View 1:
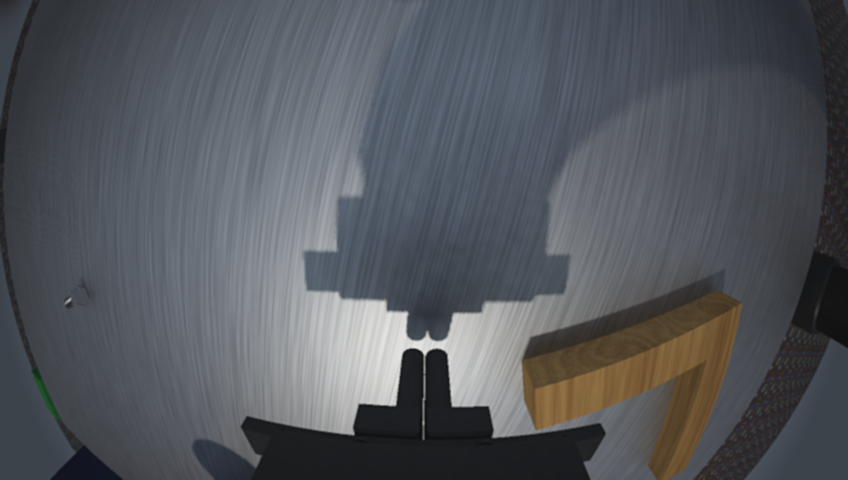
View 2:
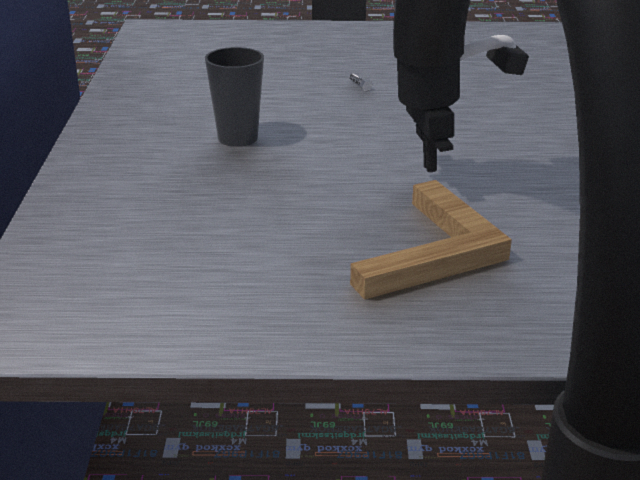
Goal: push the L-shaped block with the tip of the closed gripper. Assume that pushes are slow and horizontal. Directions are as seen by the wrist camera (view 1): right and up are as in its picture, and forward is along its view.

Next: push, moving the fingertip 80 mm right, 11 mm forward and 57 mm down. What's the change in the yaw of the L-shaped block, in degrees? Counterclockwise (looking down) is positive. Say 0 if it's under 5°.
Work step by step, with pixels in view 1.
The push goes from (424, 357) to (566, 431).
In view 1, it goes mostly right.
The center of mass is at (671, 390).
The push's line passes below the center of mass.
Pushing right, below the center of mass, turns it counterclockwise.
Answer: 11

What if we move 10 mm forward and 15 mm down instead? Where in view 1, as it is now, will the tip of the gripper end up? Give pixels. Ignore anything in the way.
(424, 377)
